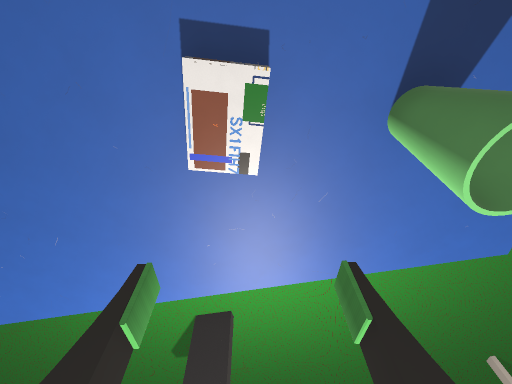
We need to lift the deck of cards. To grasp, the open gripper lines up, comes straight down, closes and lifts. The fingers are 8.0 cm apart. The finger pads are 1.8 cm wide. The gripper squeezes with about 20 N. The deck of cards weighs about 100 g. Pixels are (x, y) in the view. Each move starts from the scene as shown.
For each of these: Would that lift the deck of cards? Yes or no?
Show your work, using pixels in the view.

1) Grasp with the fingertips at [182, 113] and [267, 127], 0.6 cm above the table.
Way in: clear.
The fingers overlap it by 1.3 cm from their tips.
Width at the pads: 6.9 cm
Once gripped, the pads press on it head-on.
Weight: about 100 g
Center of mass: [225, 121], 0.0 cm horizontally from the middle of where it's gripped
The pads can hold that.
Answer: Yes

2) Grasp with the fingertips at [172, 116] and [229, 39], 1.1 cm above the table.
Way in: clear.
The fingers overlap it by 0.8 cm from their tips.
They meet a corner or a slope.
That's too steep for friction to hold.
Answer: No

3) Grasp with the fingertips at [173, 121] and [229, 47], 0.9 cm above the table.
Way in: clear.
The fingers overlap it by 1.0 cm from their tips.
They meet a corner or a slope.
That's too steep for friction to hold.
Answer: No

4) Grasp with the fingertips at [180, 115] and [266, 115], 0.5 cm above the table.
Way in: clear.
The fingers overlap it by 1.4 cm from their tips.
Width at the pads: 6.9 cm
Once gripped, the pads press on it about 5° from head-on.
Weight: about 100 g
Center of mass: [225, 121], 0.5 cm horizontally from the middle of where it's gripped
The pads can hold that.
Answer: Yes

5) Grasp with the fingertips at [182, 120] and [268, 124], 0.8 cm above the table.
Way in: clear.
The fingers overlap it by 1.2 cm from their tips.
Width at the pads: 6.9 cm
Once gripped, the pads press on it head-on.
Weight: about 100 g
Center of mass: [225, 121], 0.1 cm horizontally from the middle of where it's gripped
The pads can hold that.
Answer: Yes

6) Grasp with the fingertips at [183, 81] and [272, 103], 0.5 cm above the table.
Way in: clear.
The fingers overlap it by 1.5 cm from their tips.
Width at the pads: 7.0 cm
Once gripped, the pads press on it about 5° from head-on.
Weight: about 100 g
Center of mass: [225, 121], 2.4 cm horizontally from the middle of where it's gripped
The pads can hold that.
Answer: Yes

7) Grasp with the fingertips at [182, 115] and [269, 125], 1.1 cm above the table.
Way in: clear.
The fingers overlap it by 0.8 cm from their tips.
Width at the pads: 6.8 cm
Once gripped, the pads press on it head-on.
Weight: about 100 g
Center of mass: [225, 121], 0.1 cm horizontally from the middle of where it's gripped
The pads can hold that.
Answer: Yes

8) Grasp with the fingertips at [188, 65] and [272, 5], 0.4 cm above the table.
Way in: a finger hits the deck of cards at [182, 69].
Answer: No
